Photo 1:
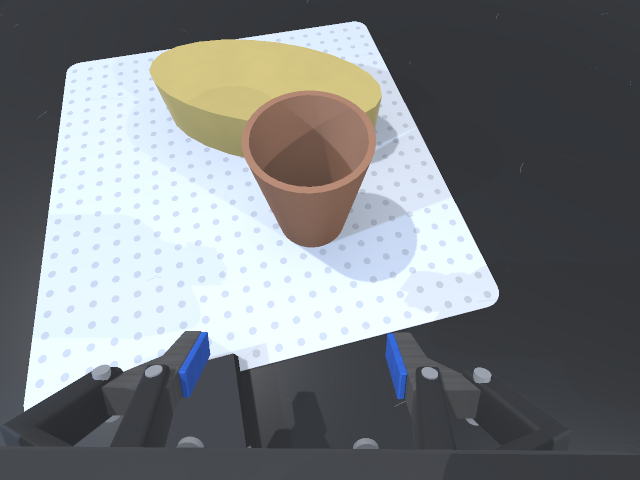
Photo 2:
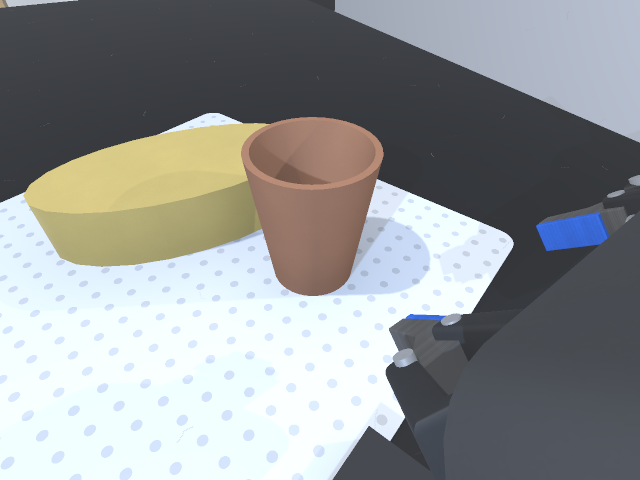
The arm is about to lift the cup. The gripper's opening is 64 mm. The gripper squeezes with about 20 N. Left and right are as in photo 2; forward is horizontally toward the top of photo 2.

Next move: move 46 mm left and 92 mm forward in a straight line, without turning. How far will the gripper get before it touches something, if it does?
About 72 mm
